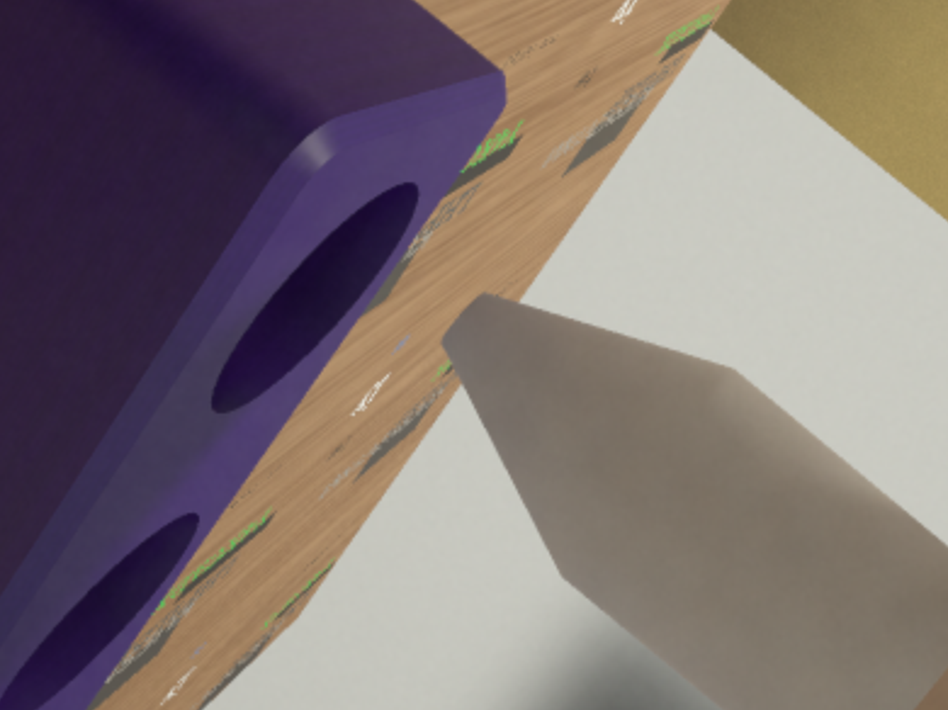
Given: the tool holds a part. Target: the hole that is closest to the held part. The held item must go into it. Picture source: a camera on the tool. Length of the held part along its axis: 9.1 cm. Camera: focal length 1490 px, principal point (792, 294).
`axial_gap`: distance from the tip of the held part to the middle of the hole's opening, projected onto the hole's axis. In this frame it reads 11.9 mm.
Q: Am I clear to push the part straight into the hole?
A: Not yet. Shift the part 6.9 mm toward the bottom of the picture and 2.9 mm away from the viewer. Then slide it straight in.

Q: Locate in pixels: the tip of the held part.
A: (463, 317)

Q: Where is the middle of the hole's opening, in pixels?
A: (319, 297)

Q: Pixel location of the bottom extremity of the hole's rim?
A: (218, 413)

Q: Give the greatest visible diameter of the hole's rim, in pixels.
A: 303 px

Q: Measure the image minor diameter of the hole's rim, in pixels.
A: 68 px

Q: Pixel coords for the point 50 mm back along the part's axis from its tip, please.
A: (876, 659)

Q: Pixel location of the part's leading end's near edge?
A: (460, 314)

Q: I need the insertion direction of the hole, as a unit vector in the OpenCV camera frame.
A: [-0.78, -0.63, -0.01]

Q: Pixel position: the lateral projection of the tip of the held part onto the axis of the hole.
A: (418, 377)

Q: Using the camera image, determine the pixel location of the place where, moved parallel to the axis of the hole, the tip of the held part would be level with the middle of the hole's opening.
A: (363, 237)
